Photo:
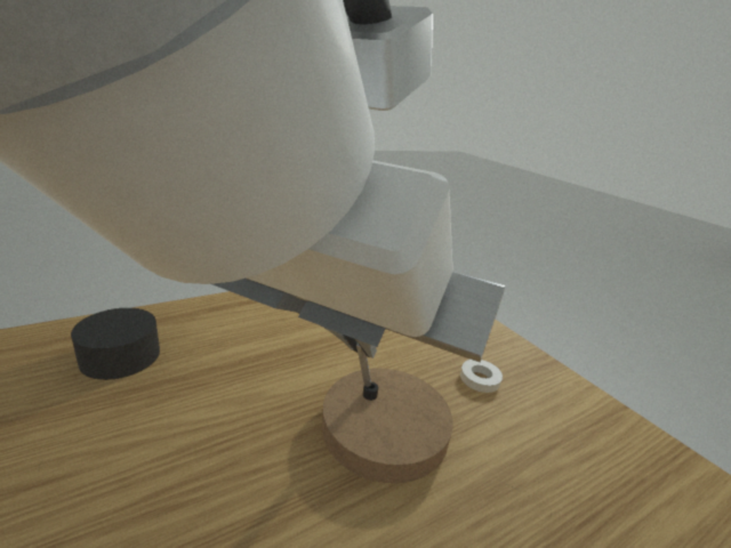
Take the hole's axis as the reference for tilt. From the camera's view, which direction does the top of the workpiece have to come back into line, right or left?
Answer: Right
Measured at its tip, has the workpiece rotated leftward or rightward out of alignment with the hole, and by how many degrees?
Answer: Rightward, 7.5°
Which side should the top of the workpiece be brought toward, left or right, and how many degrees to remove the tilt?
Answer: Right, 7.5°
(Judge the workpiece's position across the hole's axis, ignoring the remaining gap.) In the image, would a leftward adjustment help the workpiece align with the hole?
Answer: No
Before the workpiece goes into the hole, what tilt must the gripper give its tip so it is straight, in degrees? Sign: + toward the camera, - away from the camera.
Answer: +26.0°
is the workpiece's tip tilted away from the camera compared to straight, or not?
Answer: yes
